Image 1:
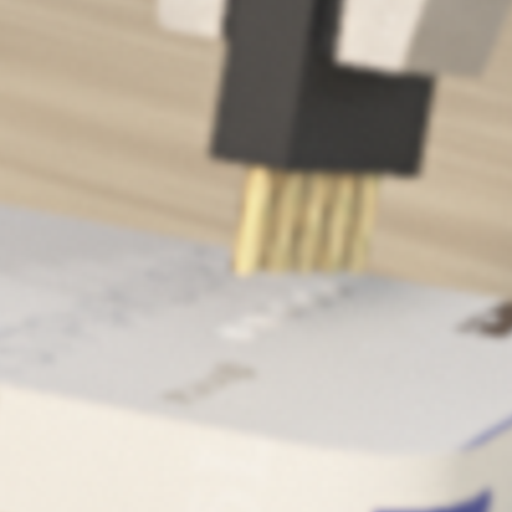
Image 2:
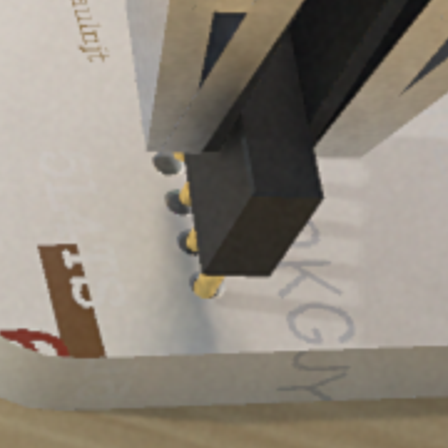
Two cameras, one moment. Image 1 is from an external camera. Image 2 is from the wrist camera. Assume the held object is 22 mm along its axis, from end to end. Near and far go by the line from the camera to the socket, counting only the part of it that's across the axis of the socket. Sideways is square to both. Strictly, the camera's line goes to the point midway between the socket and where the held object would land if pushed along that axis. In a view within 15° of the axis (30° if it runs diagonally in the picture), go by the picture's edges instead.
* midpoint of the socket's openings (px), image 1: [284, 311]
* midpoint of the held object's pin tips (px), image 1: [299, 272]
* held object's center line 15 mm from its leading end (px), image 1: [333, 70]
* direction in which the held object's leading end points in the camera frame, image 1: [-0.16, 0.98, 0.06]
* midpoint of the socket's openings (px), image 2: [181, 202]
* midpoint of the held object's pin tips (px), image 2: [189, 197]
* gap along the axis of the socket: 2.7 mm
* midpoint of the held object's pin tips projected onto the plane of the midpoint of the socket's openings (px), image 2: [182, 215]
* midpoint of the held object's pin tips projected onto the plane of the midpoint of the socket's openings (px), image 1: [294, 308]
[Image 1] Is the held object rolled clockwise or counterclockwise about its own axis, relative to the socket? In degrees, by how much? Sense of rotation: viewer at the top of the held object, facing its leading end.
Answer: clockwise, 4°
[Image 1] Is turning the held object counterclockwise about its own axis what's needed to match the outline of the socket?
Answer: yes
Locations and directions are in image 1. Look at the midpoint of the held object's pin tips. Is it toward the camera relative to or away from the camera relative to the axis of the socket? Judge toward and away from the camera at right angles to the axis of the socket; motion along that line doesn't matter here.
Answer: away
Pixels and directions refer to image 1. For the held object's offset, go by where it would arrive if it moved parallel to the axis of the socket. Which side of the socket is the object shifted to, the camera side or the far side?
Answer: The far side, 1.4 mm.
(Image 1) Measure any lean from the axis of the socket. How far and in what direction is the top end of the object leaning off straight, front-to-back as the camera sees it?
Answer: 8° away from the camera
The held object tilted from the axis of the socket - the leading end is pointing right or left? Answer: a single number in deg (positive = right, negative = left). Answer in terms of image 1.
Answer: -3
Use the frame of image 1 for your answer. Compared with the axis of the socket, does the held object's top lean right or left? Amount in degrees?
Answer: right, 3°
